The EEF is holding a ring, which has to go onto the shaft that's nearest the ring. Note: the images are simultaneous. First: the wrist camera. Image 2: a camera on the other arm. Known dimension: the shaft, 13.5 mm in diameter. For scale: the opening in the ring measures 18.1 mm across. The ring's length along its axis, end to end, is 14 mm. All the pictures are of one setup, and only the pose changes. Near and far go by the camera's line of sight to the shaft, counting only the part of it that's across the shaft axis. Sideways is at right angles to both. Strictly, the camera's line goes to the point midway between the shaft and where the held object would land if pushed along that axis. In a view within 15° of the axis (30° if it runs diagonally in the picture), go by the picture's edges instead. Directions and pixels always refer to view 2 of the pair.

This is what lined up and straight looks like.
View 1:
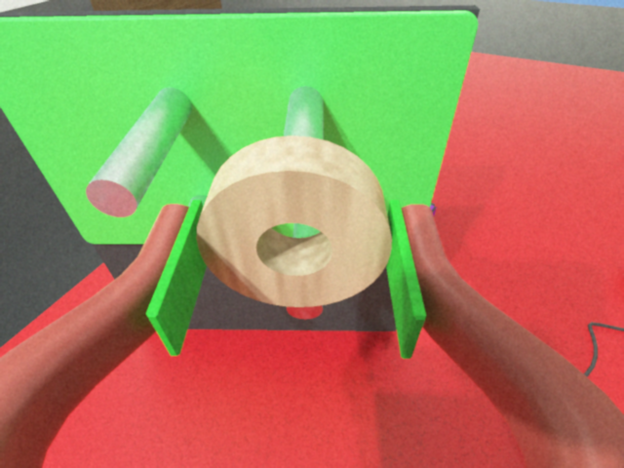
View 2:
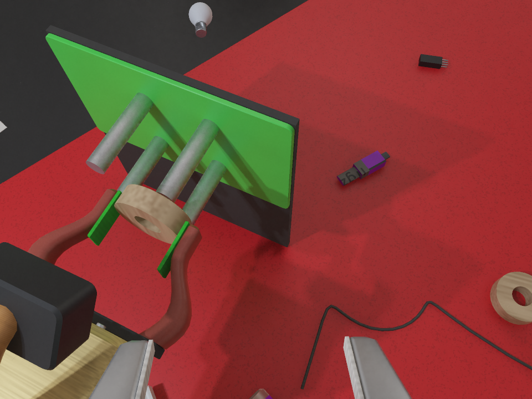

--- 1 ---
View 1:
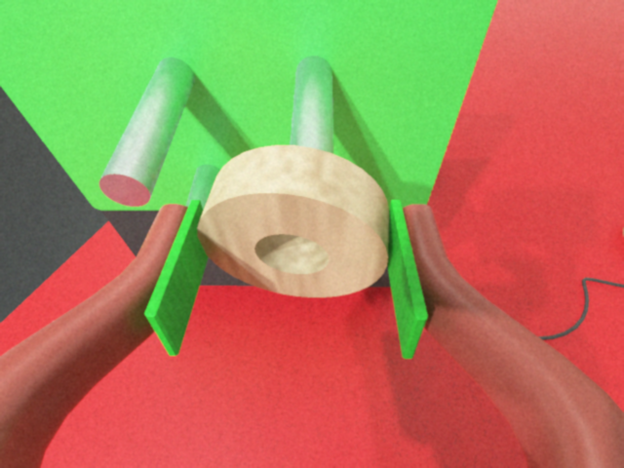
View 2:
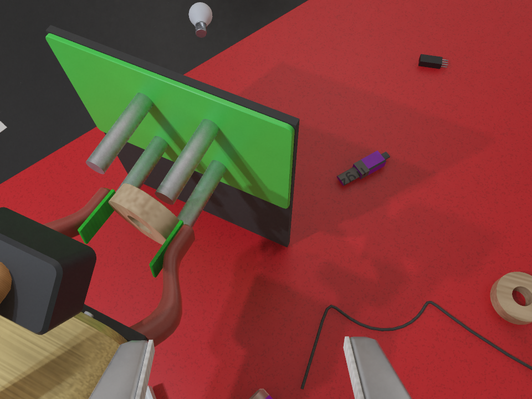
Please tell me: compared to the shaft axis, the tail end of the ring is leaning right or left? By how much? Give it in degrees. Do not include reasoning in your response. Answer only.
5° left

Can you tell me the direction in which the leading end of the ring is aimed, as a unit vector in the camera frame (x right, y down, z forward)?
[0.54, -0.78, 0.33]

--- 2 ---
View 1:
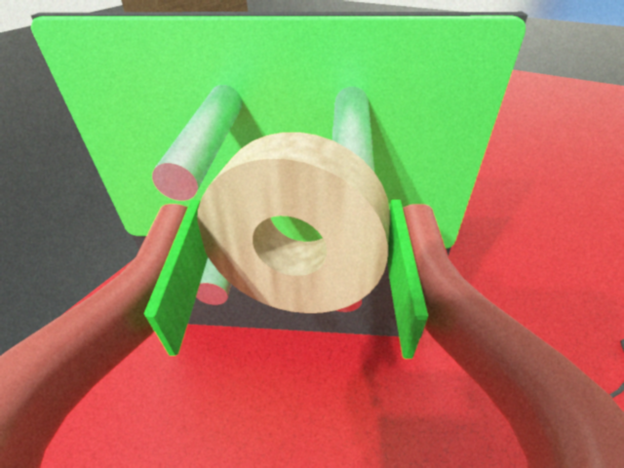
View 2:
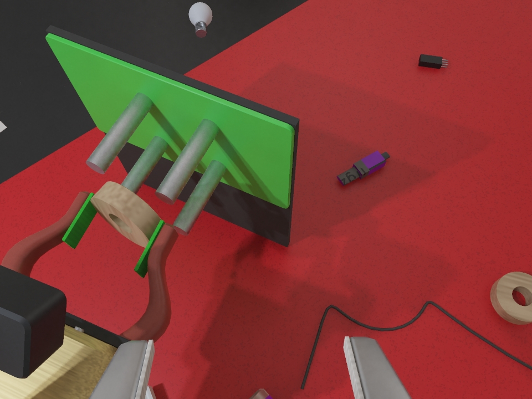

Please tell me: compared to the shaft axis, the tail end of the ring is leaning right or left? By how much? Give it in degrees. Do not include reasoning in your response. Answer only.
8° left

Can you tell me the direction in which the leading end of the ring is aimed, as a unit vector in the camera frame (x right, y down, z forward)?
[0.54, -0.73, 0.42]
